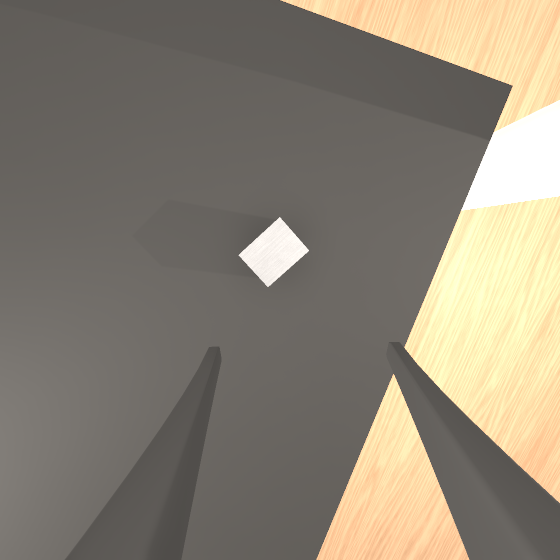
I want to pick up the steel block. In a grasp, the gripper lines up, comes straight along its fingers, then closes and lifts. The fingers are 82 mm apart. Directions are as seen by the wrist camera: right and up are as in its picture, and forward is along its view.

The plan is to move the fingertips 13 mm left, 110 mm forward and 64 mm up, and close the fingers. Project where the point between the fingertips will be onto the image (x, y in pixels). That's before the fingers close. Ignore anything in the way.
(278, 247)

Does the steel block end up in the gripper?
Yes
